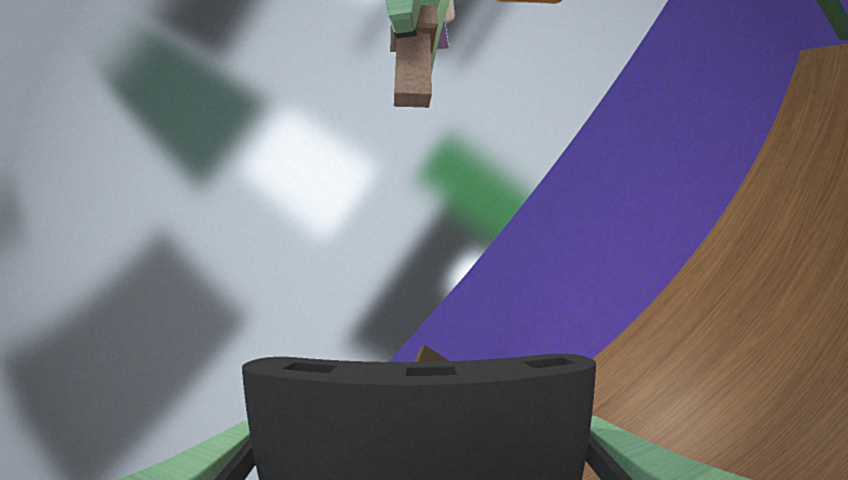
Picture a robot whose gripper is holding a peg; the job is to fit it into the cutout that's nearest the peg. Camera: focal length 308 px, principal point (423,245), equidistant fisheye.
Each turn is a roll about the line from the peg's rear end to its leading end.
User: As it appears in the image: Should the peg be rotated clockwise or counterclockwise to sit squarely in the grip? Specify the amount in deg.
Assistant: counterclockwise, 15°
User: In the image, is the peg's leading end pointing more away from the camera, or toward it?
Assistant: toward
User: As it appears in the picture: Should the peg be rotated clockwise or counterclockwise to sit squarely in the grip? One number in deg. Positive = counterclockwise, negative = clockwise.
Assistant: +15
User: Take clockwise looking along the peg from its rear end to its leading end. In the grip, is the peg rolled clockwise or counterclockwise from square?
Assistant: counterclockwise
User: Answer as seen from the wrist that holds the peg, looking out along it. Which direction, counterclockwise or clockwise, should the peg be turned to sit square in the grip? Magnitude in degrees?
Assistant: clockwise, 15°
